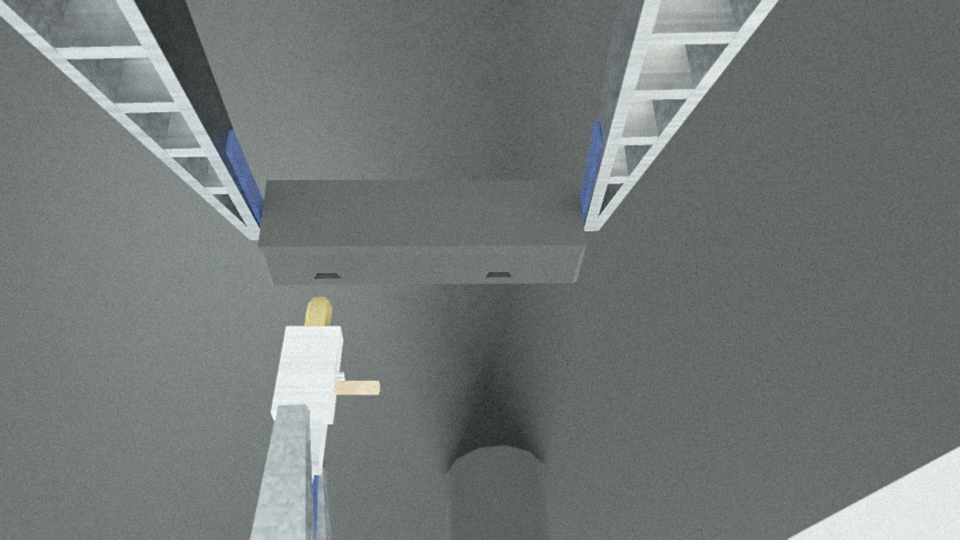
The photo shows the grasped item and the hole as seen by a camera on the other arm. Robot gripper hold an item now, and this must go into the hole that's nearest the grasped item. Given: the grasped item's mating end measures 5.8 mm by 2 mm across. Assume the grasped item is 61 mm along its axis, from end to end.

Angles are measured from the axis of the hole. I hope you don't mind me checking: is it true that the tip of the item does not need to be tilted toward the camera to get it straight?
No
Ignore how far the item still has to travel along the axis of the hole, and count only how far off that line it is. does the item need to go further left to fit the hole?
no
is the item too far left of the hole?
yes
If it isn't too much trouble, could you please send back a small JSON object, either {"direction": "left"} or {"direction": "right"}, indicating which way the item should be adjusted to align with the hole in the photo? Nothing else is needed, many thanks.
{"direction": "right"}
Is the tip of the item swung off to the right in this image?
Yes.
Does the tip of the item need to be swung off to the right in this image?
No.
